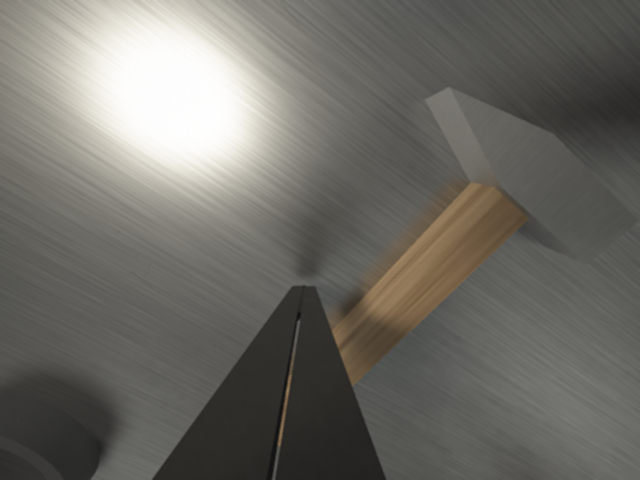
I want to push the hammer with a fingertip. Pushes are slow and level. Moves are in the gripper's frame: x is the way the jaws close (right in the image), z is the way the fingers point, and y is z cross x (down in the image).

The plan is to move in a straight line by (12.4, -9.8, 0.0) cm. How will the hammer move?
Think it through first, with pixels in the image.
The push goes from (304, 288) to (607, 82).
In the image, it goes mostly right.
The center of mass is at (507, 203). Projected to the push's height, it's at (502, 201).
The push's line passes above the center of mass.
Pushing right, above the center of mass, turns it clockwise.
Answer: It slides, and turns clockwise by about 60° (seen from above).
